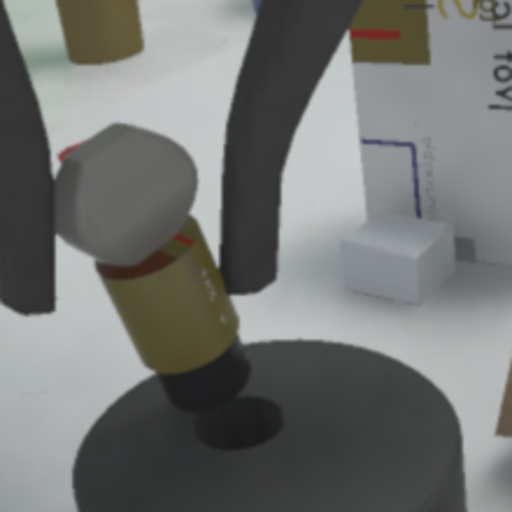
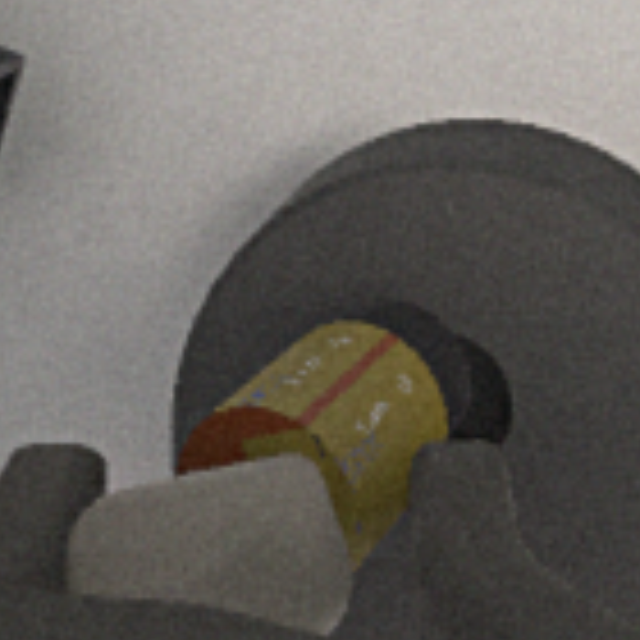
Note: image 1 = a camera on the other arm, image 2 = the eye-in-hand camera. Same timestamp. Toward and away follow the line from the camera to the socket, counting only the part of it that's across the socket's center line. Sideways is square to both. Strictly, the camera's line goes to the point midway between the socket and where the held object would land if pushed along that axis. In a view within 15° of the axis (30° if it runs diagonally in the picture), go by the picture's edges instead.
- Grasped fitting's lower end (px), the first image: [210, 381]
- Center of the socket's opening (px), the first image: [239, 422]
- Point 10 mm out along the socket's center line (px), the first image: [230, 367]
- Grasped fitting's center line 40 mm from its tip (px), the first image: [111, 168]
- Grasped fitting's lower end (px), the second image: [403, 371]
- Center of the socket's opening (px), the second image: [438, 403]
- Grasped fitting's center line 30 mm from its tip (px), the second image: [244, 528]
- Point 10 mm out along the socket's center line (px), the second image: [420, 447]
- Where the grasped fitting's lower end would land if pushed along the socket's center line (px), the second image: [413, 350]
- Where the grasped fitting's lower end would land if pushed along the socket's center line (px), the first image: [214, 410]

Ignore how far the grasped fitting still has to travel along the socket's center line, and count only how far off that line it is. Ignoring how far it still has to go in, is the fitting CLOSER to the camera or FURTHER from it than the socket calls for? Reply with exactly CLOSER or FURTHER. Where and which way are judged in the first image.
FURTHER

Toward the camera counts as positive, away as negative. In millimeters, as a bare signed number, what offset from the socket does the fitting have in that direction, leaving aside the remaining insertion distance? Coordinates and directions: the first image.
-4

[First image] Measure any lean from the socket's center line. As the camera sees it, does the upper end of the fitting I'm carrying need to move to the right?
Yes

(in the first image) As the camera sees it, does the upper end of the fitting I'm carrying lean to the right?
No

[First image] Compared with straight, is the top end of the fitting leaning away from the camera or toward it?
Toward

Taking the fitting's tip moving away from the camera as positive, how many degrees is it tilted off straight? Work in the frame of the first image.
6°
